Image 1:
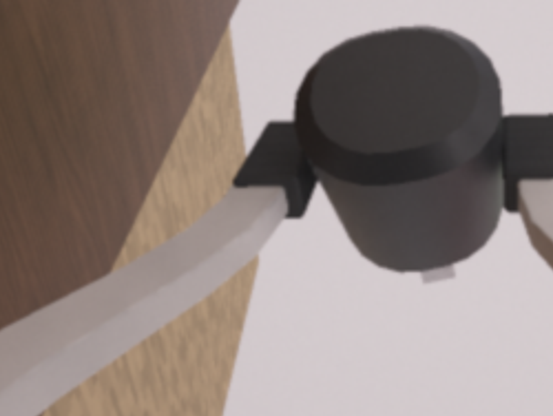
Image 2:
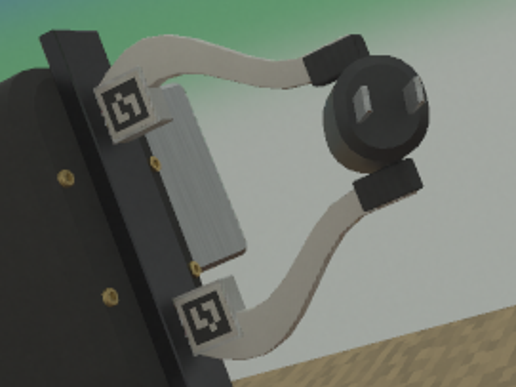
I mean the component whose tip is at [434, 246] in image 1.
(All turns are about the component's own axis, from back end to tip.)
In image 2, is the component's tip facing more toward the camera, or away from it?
toward
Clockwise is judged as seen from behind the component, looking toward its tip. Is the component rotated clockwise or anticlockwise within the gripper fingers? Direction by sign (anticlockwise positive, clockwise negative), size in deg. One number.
+11
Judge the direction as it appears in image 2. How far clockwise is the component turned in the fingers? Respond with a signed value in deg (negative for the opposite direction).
+11
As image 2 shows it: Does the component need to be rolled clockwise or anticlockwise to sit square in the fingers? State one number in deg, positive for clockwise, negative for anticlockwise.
-11
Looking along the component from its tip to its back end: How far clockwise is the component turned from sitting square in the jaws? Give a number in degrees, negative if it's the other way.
+11
